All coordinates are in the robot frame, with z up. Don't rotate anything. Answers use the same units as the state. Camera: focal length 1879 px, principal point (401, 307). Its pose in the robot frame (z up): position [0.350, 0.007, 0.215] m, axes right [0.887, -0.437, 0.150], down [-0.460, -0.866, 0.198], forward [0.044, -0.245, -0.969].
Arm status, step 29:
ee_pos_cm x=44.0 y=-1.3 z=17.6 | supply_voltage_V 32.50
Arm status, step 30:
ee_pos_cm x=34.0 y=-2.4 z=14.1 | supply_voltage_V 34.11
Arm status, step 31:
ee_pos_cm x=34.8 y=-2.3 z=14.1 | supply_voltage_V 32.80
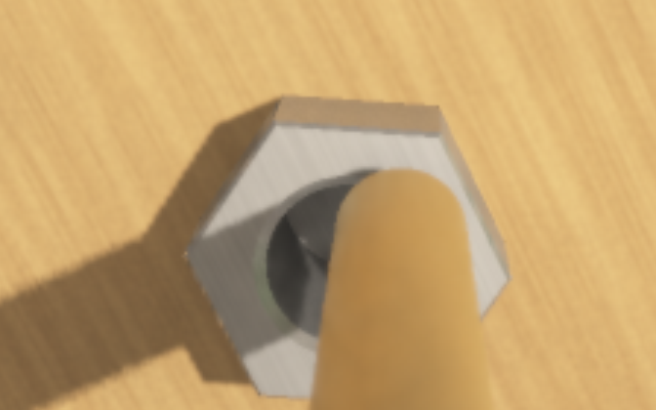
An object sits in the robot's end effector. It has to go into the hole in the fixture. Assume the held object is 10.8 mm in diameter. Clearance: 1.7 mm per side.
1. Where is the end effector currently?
x=34.8 y=-2.3 z=14.1

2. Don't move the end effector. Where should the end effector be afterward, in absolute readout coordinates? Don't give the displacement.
x=34.8 y=-2.3 z=14.1

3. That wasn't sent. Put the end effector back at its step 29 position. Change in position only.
x=9.2 y=1.0 z=3.5

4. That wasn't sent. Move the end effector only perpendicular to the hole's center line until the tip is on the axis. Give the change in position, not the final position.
x=-0.6 y=-0.2 z=-0.1
